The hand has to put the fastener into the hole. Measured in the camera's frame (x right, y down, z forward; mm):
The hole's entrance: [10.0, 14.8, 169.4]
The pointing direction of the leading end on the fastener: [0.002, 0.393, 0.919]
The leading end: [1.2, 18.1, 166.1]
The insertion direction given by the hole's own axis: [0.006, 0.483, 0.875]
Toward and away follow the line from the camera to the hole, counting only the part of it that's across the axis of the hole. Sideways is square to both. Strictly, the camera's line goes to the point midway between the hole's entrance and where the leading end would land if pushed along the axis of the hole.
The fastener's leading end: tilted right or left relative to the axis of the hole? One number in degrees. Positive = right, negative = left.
-0.6
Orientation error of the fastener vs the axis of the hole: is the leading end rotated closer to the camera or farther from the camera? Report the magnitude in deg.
5.7° farther
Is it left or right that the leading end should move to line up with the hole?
right
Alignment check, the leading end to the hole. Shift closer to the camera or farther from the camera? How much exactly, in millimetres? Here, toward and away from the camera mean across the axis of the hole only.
5.1 mm farther
